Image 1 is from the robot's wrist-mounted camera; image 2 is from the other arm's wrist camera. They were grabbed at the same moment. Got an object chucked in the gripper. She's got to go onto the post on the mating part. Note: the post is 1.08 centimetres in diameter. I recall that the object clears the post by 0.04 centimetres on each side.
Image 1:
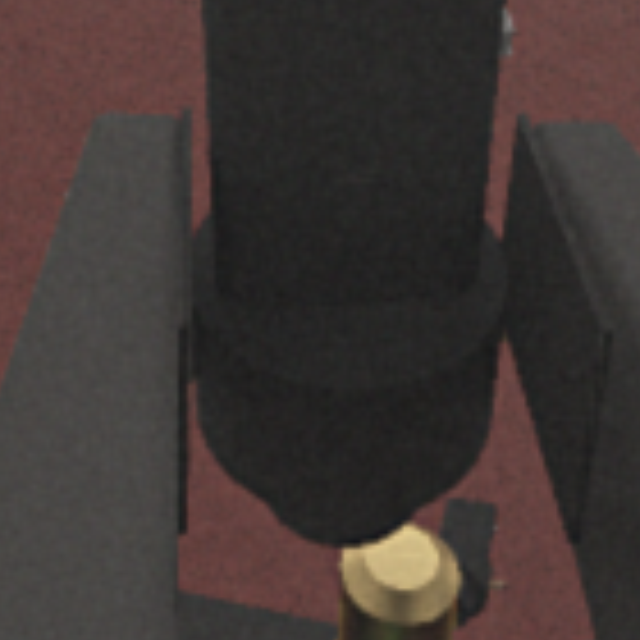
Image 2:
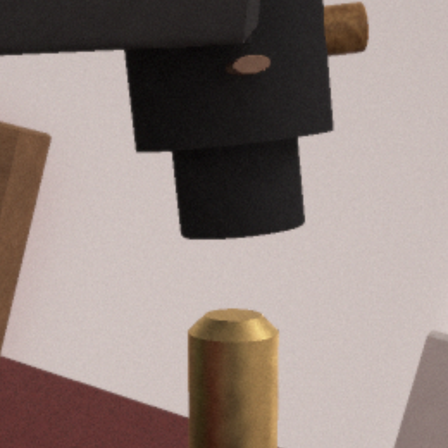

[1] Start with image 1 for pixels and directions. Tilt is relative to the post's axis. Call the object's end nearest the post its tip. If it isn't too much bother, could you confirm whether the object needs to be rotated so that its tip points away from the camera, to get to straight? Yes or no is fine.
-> No
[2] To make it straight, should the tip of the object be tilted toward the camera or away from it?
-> The tip should be tilted 5.9° toward the camera.
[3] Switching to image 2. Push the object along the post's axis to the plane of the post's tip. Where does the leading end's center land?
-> [242, 304]
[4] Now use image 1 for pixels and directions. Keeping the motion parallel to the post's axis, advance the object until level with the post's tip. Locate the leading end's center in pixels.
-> [336, 540]
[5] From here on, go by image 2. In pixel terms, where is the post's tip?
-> [233, 314]
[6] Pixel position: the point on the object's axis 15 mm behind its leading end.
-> [230, 105]
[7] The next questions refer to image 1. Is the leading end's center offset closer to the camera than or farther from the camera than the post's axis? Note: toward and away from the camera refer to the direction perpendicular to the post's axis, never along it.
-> Farther
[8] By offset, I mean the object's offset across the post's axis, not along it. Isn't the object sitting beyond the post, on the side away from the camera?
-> Yes
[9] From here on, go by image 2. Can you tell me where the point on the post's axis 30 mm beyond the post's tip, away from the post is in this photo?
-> [233, 54]
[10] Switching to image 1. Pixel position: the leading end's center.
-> [340, 472]
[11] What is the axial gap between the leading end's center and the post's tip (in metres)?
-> 0.009
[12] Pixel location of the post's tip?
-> [401, 556]
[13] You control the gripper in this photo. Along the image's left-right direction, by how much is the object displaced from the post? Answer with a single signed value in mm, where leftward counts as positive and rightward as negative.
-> +6 mm
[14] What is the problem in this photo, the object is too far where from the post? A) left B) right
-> A
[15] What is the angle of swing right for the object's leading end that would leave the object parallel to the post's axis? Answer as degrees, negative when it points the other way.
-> -0.8
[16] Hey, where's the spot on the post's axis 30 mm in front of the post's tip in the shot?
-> [422, 314]
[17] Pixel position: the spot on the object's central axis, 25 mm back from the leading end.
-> [345, 284]
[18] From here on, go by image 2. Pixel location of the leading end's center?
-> [242, 230]
